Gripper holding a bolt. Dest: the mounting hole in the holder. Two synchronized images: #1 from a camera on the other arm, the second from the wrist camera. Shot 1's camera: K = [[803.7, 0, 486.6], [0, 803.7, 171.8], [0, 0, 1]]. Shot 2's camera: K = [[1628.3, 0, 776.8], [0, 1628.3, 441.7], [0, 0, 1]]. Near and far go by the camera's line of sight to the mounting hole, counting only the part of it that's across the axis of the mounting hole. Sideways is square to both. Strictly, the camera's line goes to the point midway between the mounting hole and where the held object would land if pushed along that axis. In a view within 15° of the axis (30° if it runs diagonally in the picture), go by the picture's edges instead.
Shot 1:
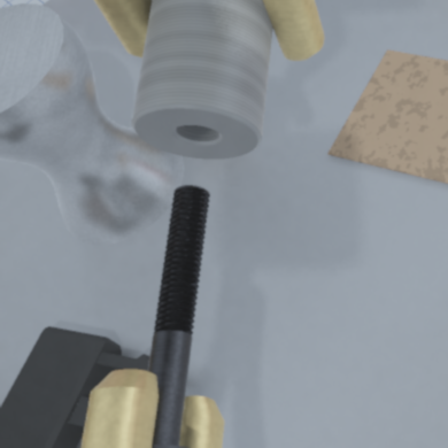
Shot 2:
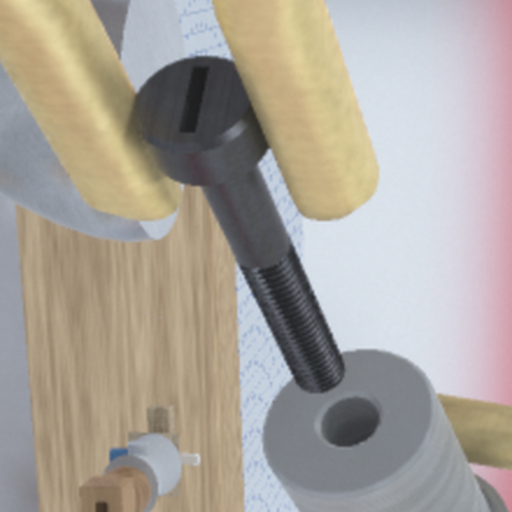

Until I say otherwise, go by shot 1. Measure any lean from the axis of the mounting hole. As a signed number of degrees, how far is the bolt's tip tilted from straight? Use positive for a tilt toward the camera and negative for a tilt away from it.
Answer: -6°

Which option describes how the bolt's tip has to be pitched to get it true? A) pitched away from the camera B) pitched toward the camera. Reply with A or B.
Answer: B

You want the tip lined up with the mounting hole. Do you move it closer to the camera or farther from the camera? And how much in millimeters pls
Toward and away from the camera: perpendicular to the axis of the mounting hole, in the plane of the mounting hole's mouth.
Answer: farther, 0.2 mm

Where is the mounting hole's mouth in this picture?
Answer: (197,135)

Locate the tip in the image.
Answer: (192,192)

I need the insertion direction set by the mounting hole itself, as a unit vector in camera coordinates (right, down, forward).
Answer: [-0.02, -0.92, 0.39]

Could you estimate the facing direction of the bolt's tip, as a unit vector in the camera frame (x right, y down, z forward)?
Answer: [-0.05, -0.88, 0.47]

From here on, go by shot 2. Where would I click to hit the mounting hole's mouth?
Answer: (348,419)

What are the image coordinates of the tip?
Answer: (320,373)

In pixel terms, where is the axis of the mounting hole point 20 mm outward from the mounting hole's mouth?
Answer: (263,267)

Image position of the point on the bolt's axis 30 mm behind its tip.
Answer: (202,117)

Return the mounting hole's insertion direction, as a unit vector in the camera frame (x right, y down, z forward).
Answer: [0.08, 0.52, 0.85]

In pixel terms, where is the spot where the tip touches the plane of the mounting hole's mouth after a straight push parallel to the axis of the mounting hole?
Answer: (348,422)

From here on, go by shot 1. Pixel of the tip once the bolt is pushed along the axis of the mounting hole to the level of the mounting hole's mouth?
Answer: (199,135)

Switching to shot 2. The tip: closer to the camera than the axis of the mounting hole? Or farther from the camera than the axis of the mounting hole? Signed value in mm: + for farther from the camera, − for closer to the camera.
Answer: -0.2
